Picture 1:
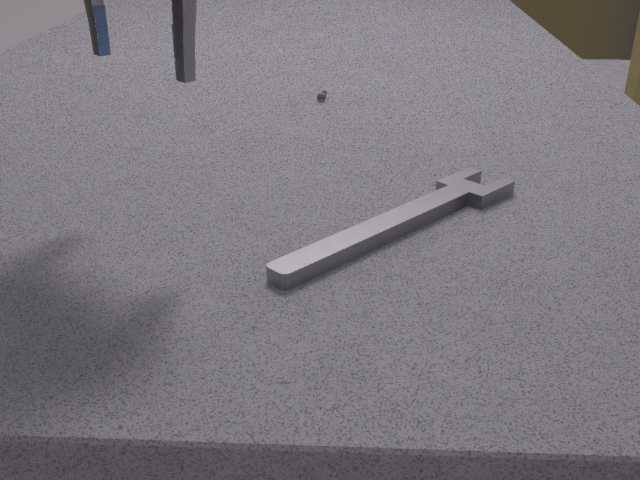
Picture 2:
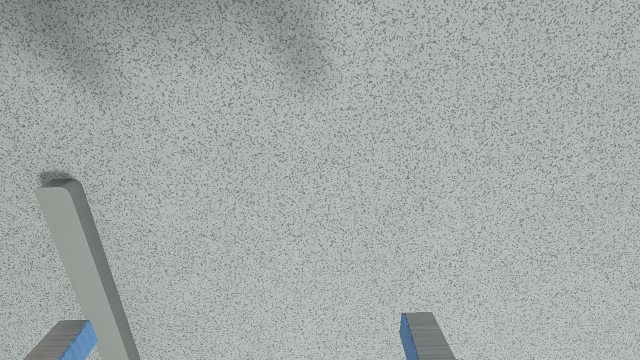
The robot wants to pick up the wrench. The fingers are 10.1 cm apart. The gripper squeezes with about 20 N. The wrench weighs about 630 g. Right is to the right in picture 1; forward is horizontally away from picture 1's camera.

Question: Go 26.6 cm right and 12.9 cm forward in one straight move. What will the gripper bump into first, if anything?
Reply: Nothing
